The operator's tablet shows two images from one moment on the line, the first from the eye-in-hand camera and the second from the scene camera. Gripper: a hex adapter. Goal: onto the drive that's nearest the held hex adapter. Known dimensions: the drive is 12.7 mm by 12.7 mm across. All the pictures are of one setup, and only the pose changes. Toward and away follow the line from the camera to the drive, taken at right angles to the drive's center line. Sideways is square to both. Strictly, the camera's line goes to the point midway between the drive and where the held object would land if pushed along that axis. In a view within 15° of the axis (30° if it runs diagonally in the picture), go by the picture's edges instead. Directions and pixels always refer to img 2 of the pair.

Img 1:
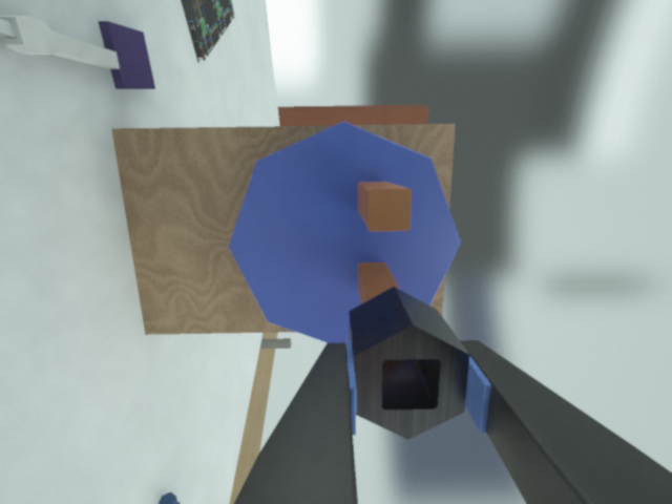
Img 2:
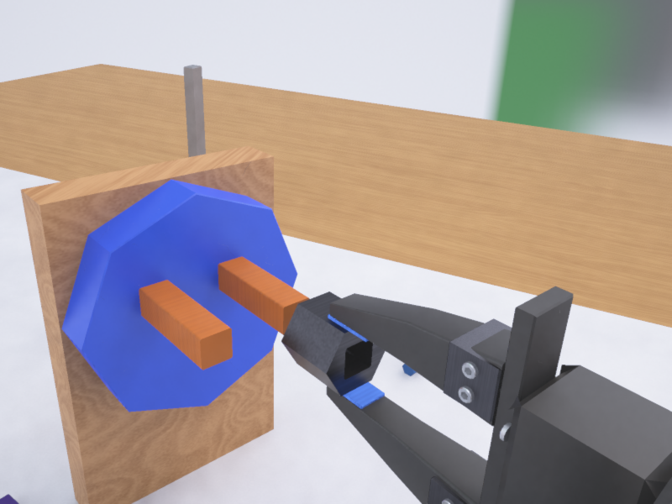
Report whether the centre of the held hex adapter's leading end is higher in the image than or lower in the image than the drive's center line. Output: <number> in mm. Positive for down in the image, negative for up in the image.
0

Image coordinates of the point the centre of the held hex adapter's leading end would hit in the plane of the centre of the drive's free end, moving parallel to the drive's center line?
(296, 316)

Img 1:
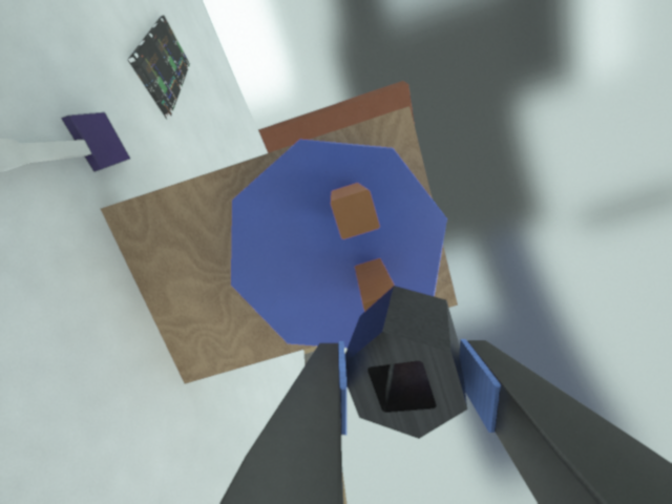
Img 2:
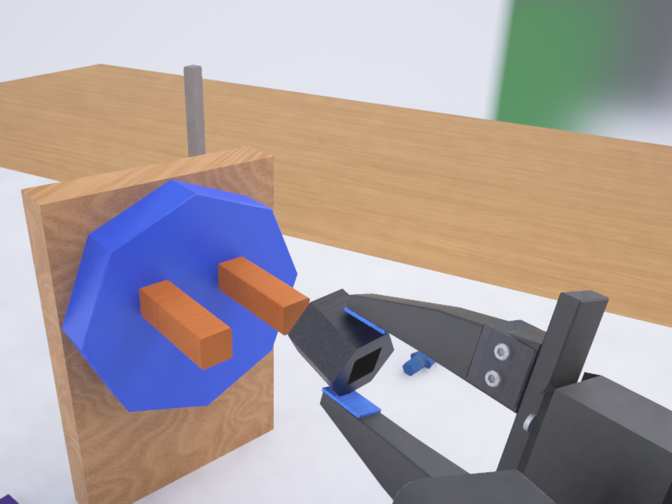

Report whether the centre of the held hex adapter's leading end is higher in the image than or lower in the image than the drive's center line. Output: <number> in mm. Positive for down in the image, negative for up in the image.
-4

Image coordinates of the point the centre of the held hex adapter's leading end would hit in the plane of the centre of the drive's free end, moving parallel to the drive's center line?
(296, 305)
